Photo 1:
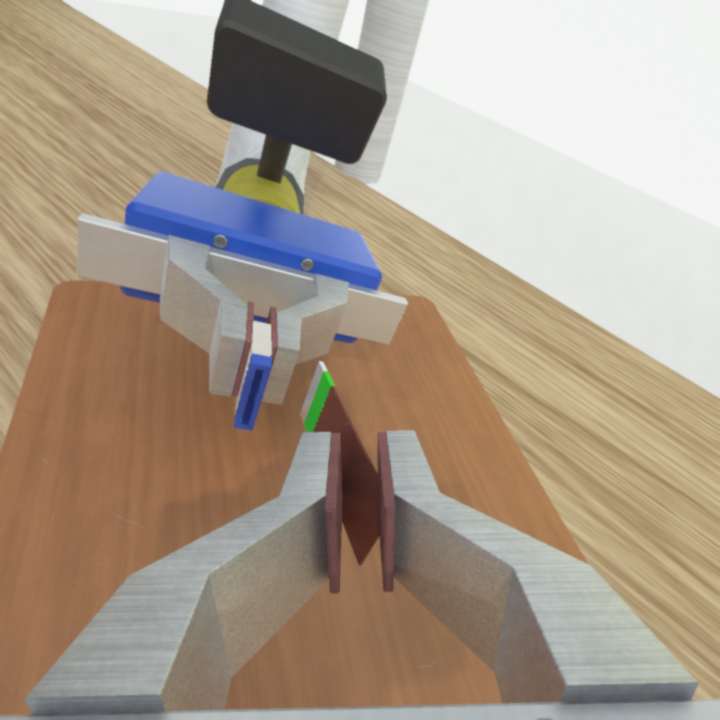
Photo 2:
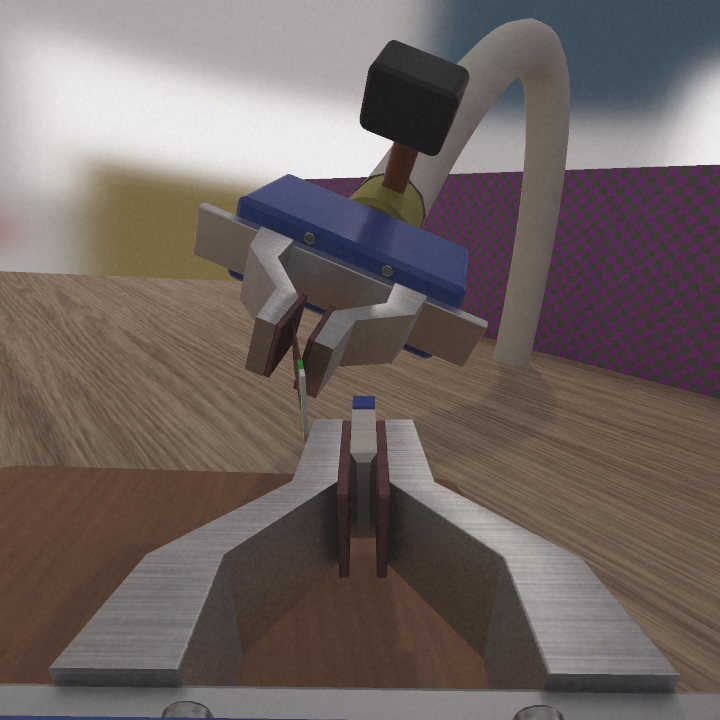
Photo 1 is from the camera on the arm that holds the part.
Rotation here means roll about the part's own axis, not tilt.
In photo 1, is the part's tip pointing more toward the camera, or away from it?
Away
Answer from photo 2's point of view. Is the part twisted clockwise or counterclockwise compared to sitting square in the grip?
Counterclockwise
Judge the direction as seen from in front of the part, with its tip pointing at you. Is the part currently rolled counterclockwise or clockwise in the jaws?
Counterclockwise
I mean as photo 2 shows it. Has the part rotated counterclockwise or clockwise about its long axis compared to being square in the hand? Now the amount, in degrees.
Counterclockwise, 22°
